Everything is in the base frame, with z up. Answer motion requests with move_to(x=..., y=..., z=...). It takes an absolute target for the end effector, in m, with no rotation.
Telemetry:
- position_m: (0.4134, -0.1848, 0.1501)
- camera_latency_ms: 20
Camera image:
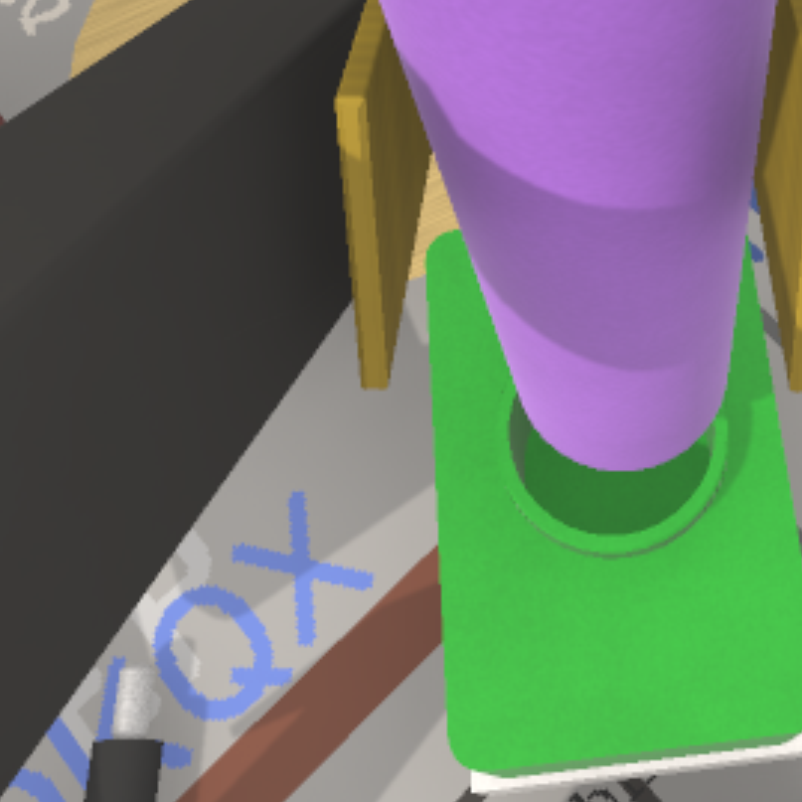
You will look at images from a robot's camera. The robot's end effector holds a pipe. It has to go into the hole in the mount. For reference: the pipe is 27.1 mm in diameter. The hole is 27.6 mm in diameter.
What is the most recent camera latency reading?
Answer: 20 ms

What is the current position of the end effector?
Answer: (0.4134, -0.1848, 0.1501)

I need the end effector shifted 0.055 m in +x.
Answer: move_to(x=0.4684, y=-0.1848, z=0.1501)
